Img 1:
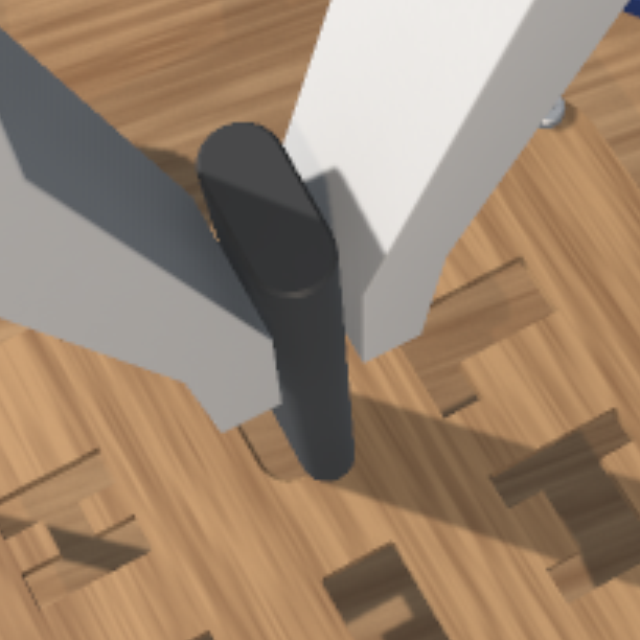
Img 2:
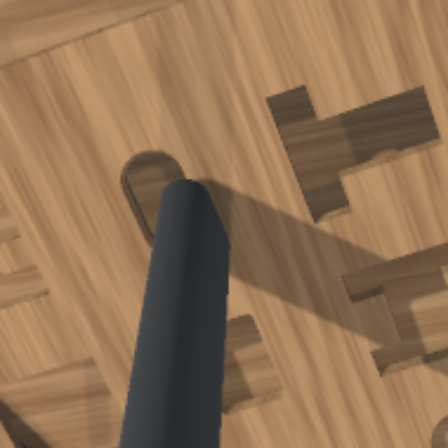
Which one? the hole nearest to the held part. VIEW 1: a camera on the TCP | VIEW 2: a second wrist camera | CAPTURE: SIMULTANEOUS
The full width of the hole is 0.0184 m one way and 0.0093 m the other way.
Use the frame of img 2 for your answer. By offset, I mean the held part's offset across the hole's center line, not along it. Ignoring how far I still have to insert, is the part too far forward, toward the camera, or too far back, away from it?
It's too far back.
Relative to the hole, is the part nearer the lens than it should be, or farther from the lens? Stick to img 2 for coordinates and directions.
Farther
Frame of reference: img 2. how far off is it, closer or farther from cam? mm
farther, 1.8 mm
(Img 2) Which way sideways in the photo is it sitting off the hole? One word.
right
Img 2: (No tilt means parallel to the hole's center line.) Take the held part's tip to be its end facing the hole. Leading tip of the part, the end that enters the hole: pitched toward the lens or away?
Toward the lens
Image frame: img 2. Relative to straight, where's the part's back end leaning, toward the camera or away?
It's leaning away from the camera.
